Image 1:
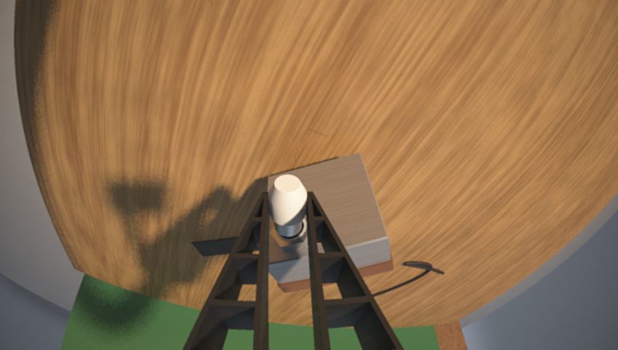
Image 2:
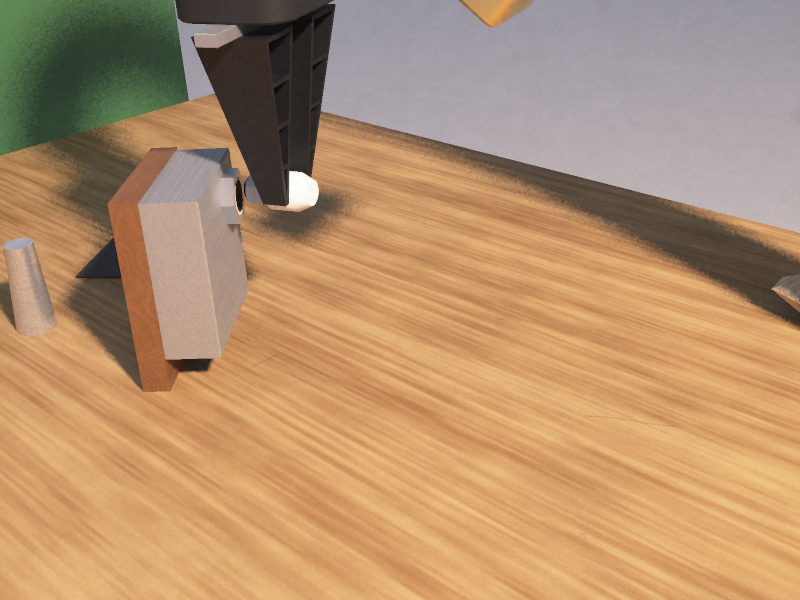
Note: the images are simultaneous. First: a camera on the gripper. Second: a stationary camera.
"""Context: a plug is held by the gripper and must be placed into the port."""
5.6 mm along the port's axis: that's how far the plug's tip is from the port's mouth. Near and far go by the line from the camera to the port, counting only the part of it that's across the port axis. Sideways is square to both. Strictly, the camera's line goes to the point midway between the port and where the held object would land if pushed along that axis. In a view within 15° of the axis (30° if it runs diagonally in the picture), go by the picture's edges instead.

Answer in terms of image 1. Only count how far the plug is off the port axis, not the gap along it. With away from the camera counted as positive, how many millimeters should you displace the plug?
4 mm
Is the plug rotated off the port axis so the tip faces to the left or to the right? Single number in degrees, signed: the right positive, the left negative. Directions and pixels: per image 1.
-17.7
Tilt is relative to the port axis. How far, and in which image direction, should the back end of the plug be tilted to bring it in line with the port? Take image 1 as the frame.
17.7° to the left
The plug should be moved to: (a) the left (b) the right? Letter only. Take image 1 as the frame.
b
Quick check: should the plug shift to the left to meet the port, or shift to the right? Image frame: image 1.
It should shift to the right.
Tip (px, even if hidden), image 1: (288, 227)
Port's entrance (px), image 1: (291, 227)
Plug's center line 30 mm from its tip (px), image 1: (287, 190)
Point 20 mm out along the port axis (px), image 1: (279, 207)
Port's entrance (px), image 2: (239, 195)
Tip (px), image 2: (249, 187)
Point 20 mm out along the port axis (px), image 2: (278, 194)
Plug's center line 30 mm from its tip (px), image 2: (303, 192)
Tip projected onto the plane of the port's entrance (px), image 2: (238, 188)
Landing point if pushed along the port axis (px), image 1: (291, 233)
